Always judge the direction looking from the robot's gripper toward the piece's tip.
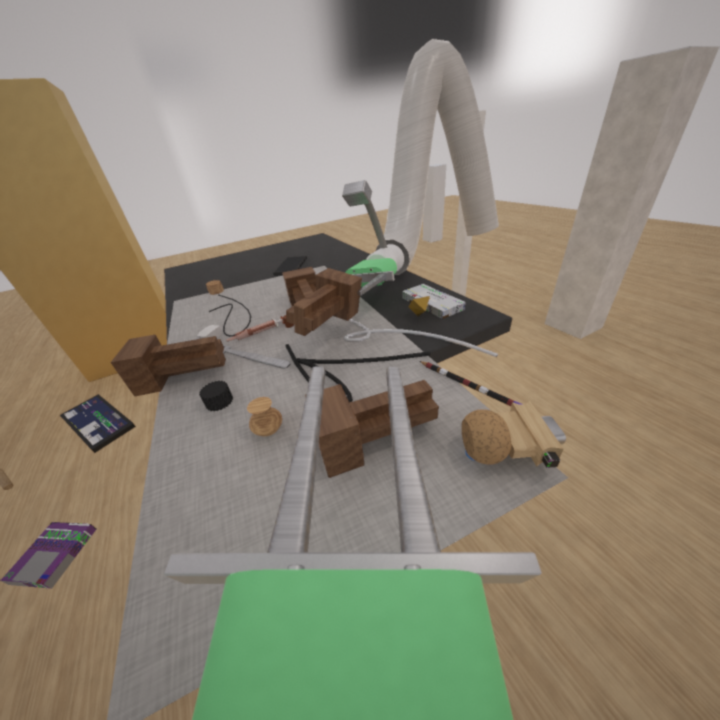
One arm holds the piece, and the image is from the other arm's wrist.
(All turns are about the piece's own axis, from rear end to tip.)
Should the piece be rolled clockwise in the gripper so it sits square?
Yes
